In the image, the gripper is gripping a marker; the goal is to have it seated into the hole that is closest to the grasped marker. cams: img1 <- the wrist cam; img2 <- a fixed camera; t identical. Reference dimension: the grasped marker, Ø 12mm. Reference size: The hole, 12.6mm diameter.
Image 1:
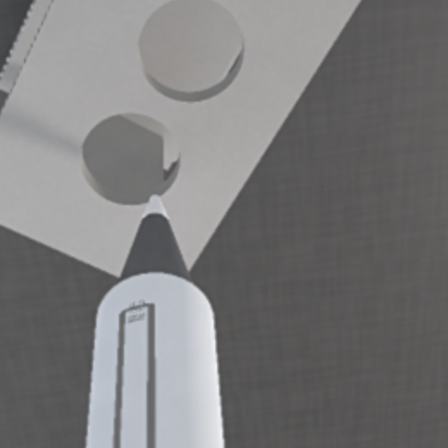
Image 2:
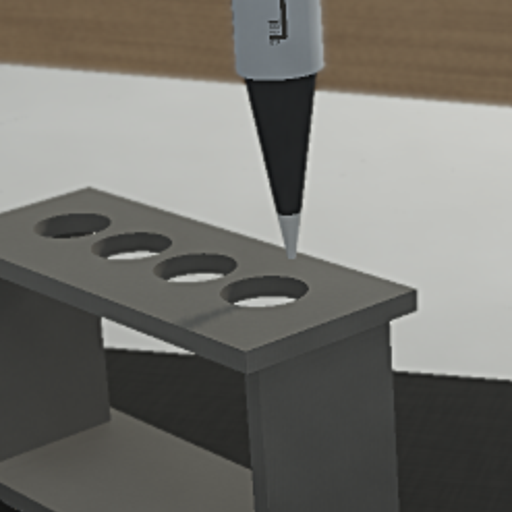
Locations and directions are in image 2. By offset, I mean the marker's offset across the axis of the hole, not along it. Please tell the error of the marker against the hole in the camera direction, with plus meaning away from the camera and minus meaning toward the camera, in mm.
+1.6 mm
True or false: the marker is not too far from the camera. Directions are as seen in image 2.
False
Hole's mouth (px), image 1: (130, 160)
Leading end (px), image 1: (155, 199)
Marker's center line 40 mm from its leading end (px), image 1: (155, 398)
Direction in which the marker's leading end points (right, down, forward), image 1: [0.00, -0.60, 0.80]
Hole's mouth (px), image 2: (264, 290)
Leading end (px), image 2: (291, 257)
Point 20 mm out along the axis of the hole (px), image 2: (254, 155)
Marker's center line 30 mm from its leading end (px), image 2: (278, 50)
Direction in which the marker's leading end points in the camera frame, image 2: [0.10, 0.94, 0.33]
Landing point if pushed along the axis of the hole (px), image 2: (293, 285)
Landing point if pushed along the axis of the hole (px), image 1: (155, 184)
